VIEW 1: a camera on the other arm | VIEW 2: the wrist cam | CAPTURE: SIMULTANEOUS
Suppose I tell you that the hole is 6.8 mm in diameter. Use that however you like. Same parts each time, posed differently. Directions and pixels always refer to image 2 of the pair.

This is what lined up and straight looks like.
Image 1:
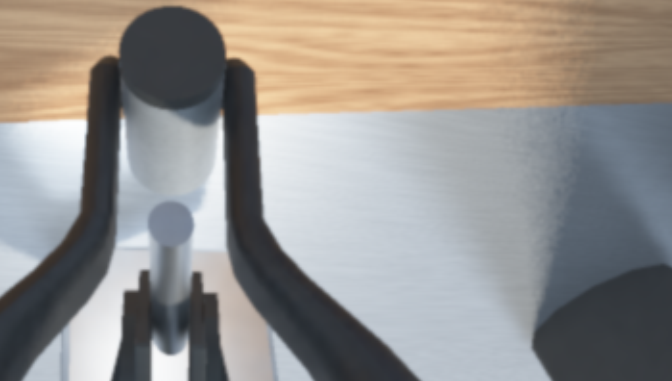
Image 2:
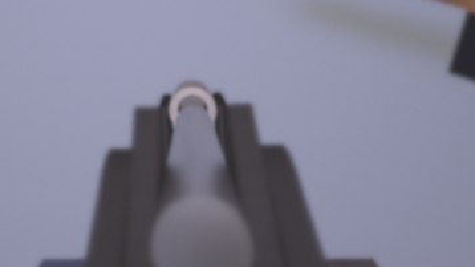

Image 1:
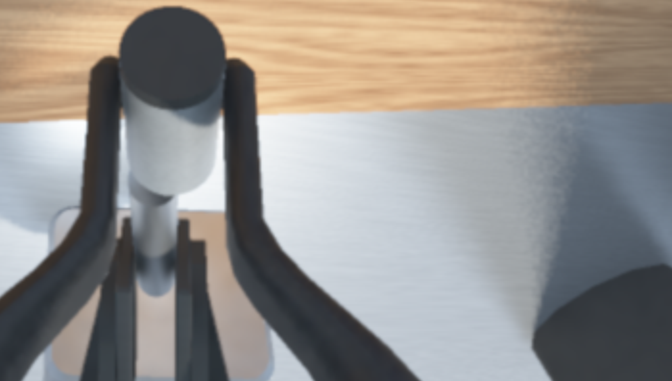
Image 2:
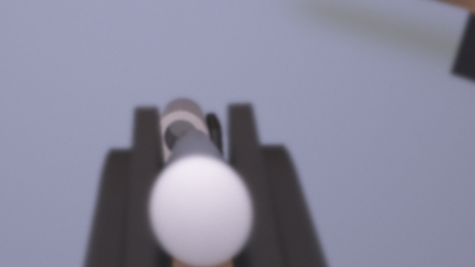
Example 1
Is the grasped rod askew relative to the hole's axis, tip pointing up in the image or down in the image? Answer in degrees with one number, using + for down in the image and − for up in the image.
6
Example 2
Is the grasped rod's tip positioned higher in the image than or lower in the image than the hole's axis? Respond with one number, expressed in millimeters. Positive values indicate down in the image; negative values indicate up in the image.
0.5
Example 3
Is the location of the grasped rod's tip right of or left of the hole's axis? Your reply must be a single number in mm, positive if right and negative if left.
2.3
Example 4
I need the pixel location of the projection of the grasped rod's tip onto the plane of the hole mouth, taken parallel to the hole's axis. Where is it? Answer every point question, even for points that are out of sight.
(193,140)

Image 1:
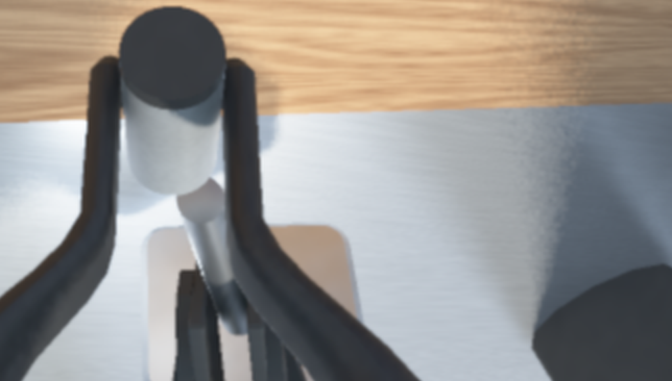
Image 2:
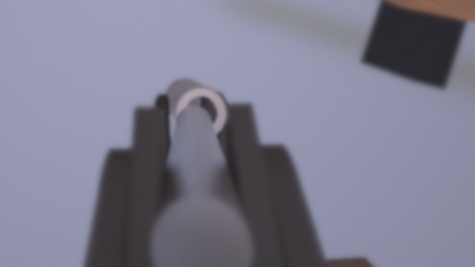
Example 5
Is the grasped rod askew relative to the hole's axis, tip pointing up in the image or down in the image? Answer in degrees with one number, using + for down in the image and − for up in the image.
1
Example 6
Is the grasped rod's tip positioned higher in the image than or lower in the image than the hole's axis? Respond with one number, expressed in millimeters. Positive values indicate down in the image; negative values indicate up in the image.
0.2
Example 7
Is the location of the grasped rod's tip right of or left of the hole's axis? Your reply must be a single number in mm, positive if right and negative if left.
-3.8
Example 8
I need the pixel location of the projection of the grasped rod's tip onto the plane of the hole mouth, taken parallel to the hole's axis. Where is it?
(183,113)

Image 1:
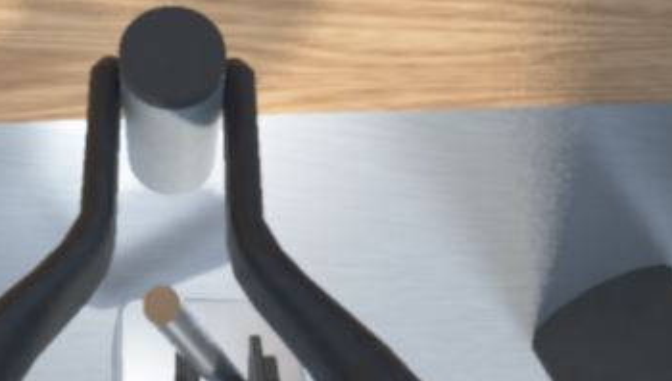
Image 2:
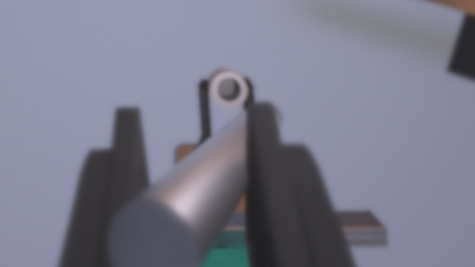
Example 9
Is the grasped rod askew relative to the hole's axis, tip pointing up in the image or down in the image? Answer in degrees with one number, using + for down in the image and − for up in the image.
-2
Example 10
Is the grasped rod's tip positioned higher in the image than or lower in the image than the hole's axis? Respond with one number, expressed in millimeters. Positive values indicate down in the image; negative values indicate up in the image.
1.2
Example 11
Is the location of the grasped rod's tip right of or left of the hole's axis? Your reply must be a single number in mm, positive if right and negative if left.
1.5
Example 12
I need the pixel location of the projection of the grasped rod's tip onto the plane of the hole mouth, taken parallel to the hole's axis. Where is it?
(234,93)

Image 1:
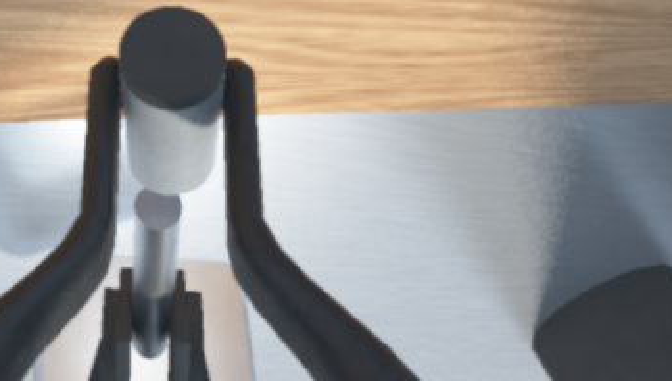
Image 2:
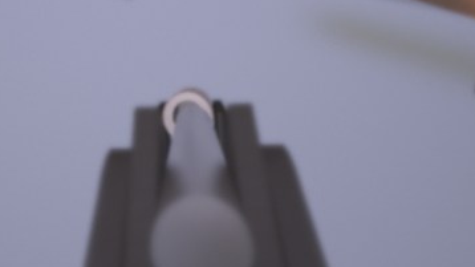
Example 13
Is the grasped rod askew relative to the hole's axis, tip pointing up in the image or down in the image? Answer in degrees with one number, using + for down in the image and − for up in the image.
-2
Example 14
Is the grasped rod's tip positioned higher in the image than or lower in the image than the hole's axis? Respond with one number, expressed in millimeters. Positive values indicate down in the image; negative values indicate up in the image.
-0.1
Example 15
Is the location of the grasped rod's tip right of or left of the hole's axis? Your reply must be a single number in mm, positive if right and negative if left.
1.7
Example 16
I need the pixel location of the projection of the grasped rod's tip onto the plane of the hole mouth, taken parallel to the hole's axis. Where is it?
(195,116)

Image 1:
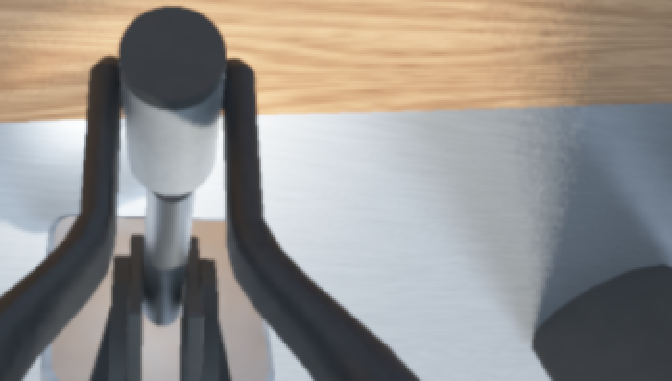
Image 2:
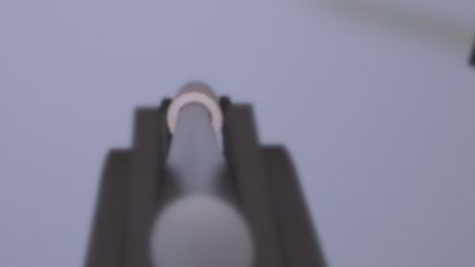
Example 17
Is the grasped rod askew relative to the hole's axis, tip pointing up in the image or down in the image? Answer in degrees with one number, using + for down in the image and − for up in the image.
1
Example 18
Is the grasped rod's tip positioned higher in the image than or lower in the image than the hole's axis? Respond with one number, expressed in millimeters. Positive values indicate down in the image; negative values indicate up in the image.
-0.1
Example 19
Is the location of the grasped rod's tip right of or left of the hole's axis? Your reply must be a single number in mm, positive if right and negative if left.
-0.1
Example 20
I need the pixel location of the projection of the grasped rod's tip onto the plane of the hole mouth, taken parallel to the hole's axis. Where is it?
(194,118)
